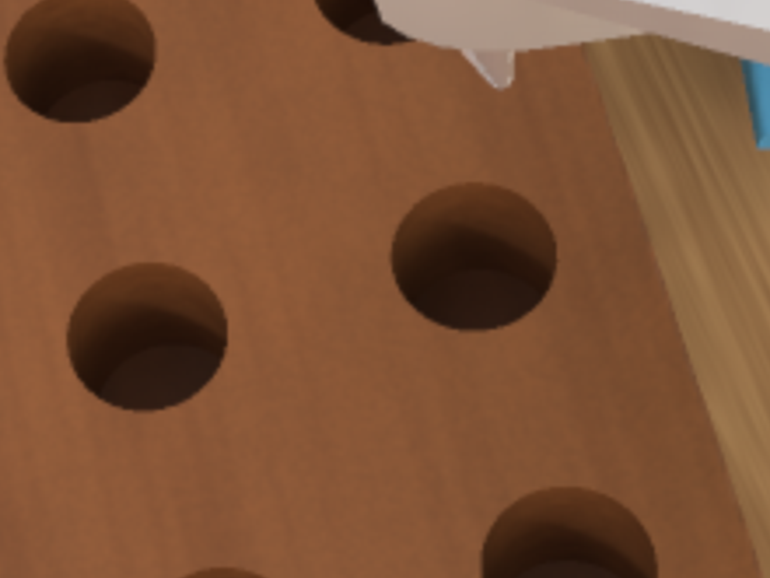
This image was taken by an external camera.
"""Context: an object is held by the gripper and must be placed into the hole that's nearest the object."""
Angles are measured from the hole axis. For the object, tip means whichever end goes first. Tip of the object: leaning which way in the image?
Right
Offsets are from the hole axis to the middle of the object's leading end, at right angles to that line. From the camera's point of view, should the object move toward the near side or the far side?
Toward the near side.
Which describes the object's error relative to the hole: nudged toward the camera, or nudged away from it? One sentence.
It's nudged away from the camera.
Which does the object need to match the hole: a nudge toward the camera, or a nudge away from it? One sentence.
It needs a nudge toward the camera.
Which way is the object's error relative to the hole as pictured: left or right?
Right
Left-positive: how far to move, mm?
3.2 mm
